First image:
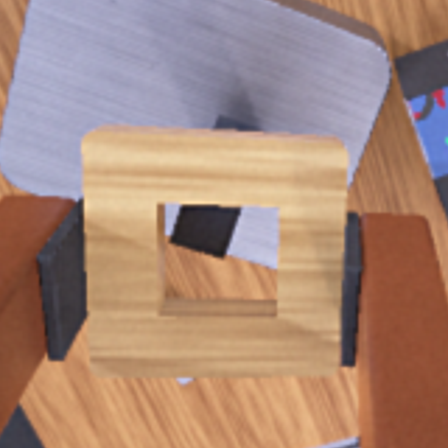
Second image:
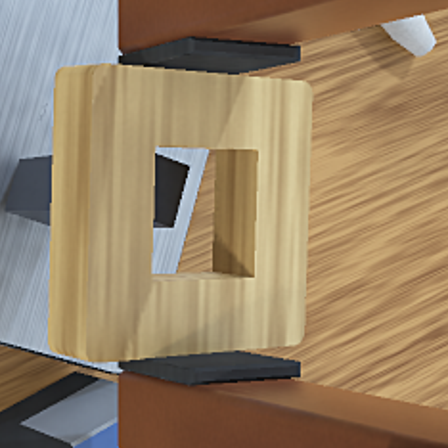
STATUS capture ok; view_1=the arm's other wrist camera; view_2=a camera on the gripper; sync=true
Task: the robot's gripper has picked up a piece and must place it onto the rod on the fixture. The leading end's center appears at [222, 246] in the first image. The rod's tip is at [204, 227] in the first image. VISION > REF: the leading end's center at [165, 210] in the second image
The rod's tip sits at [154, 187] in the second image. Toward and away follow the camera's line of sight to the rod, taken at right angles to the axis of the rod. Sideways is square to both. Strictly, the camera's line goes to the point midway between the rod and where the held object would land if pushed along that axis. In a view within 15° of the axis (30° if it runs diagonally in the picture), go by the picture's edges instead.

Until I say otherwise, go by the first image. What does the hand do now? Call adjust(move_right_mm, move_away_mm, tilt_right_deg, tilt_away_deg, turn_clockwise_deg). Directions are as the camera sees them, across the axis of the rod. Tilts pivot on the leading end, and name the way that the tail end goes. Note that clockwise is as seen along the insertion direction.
adjust(-3.6, 0.1, 0, 11, 17)

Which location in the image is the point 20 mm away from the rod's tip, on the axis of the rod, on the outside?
[185, 281]

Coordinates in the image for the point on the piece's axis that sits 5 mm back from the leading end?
[220, 254]

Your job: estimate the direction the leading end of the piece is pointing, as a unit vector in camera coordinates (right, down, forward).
[-0.19, -0.27, 0.95]

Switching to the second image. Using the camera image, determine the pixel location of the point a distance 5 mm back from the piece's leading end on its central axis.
[186, 212]

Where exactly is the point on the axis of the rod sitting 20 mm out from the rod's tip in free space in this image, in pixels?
[221, 183]

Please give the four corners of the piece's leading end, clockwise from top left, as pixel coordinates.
[53, 65], [269, 83], [261, 336], [46, 354]

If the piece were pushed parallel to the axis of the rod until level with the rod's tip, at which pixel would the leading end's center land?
[148, 210]

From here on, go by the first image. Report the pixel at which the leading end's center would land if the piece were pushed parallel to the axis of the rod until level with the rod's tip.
[225, 233]
